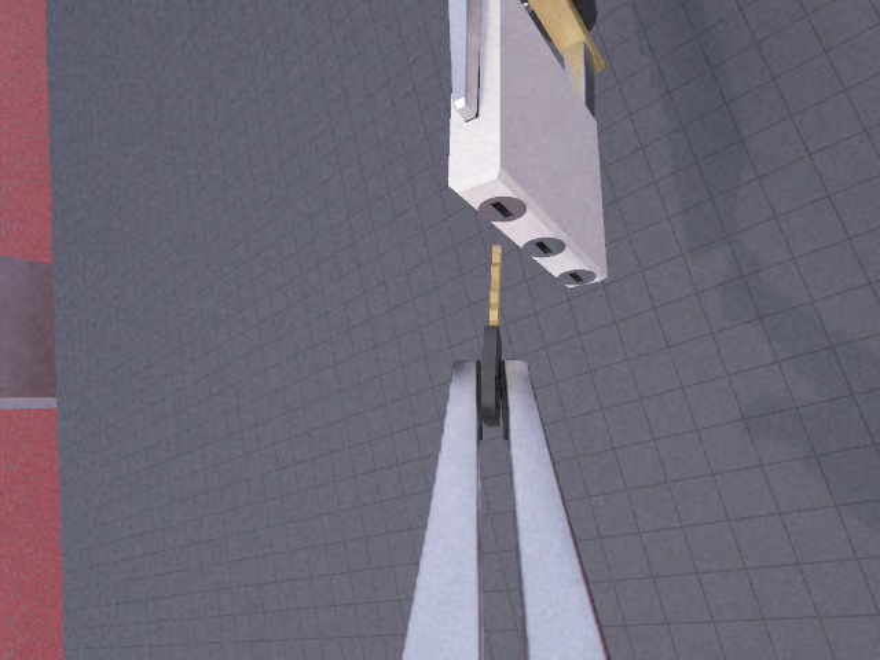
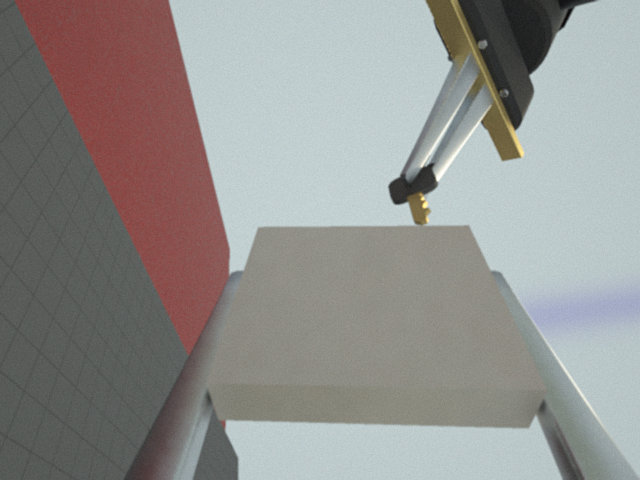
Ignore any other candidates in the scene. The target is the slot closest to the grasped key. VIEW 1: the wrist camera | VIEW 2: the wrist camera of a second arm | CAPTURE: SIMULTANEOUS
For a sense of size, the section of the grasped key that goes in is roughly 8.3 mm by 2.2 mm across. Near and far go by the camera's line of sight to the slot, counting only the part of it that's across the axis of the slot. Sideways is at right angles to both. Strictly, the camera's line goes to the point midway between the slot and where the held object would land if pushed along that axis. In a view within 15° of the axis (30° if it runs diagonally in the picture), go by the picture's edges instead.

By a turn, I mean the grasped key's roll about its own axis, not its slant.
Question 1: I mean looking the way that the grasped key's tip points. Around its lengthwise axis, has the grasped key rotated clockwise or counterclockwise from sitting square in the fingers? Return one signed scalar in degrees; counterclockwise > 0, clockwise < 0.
6
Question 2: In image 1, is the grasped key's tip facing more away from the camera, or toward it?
away
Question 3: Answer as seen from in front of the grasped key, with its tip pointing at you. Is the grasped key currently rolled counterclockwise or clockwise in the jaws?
clockwise
